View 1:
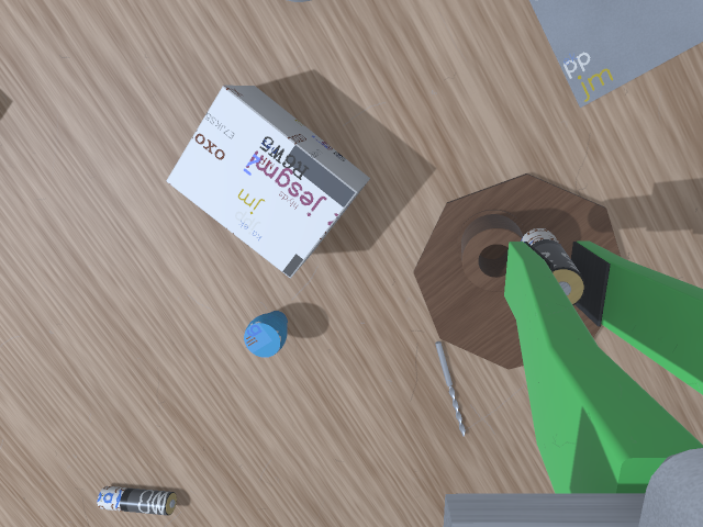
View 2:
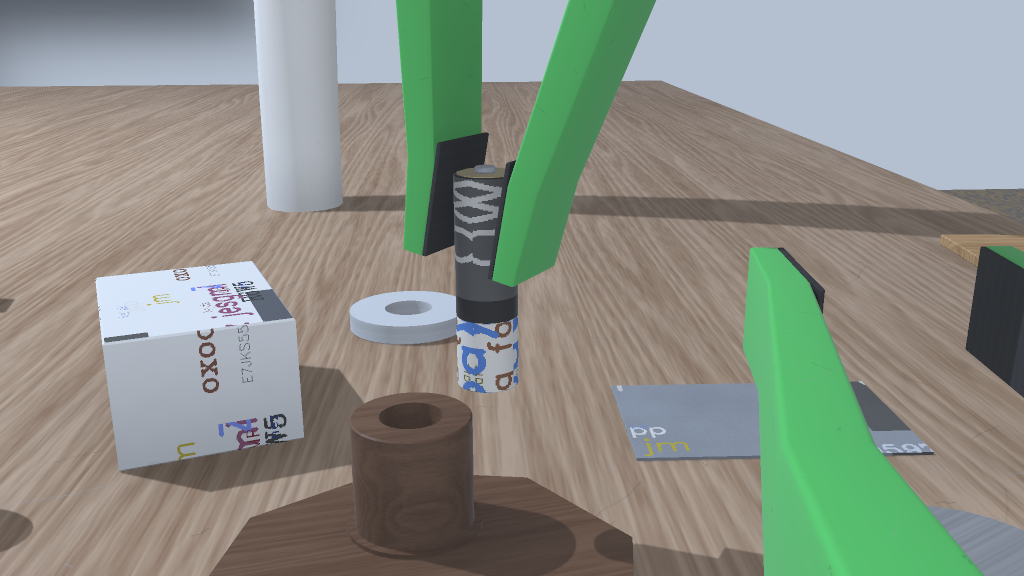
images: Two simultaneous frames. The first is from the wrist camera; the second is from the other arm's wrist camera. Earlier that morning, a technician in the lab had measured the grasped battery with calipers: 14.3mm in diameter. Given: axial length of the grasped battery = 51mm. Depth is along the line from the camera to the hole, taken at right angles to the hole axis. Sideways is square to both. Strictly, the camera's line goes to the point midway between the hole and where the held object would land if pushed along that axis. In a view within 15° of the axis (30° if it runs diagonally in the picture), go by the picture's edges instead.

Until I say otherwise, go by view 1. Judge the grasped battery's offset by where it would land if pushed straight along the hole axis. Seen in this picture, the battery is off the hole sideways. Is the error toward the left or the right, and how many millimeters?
Toward the right, 18.1 mm
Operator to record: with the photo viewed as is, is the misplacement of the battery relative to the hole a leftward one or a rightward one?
Rightward
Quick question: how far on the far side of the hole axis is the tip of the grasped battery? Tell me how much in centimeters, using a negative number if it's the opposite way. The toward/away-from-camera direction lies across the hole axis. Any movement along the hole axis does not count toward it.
-0.30
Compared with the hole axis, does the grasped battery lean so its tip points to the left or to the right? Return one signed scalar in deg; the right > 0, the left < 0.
0
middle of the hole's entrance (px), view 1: x=496, y=260
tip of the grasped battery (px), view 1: x=538, y=244
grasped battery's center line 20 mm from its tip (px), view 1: x=546, y=259
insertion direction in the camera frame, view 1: [0.18, -0.31, 0.93]
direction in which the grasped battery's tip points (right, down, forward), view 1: [0.18, -0.31, 0.93]
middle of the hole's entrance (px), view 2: x=411, y=415
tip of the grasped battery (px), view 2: x=488, y=382
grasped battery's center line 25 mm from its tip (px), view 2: x=486, y=280
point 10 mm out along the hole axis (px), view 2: x=409, y=376
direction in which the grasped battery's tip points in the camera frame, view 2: [0.01, 0.96, 0.28]
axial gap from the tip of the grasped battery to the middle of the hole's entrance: 0.76 cm
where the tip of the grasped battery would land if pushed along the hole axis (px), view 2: x=488, y=412
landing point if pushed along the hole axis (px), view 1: x=535, y=239
